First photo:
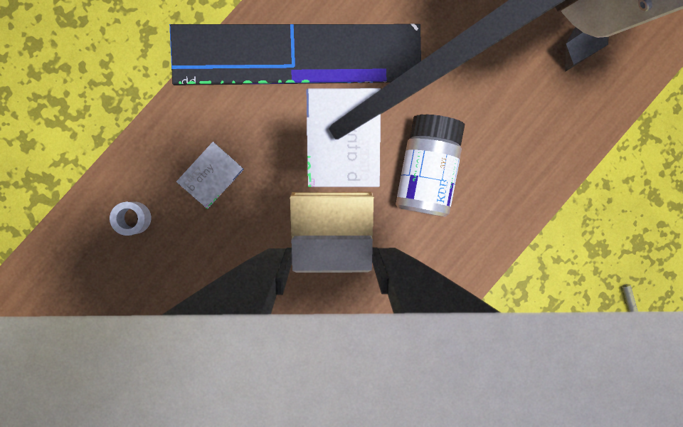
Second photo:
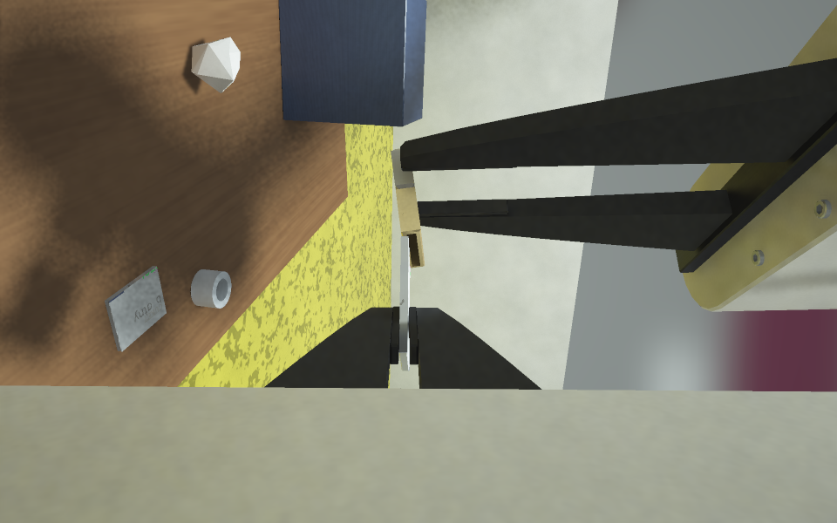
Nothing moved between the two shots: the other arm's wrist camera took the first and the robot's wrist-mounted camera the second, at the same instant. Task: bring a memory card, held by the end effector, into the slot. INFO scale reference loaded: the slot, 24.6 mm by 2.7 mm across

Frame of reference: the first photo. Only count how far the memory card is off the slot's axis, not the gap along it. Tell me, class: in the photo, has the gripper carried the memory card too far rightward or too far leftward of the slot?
It has carried it too far rightward.
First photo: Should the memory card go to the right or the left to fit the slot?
It should go to the left.
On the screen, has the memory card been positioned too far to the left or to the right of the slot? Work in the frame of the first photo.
It has been positioned too far to the right.
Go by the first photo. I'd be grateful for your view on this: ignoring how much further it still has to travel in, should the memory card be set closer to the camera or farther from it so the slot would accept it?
closer
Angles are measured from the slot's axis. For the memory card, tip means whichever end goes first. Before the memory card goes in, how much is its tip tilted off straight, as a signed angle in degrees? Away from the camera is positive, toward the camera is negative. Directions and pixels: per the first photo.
-7°
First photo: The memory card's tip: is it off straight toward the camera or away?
Toward, by 7°.
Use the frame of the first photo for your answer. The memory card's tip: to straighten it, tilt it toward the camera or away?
Away, by 7°.
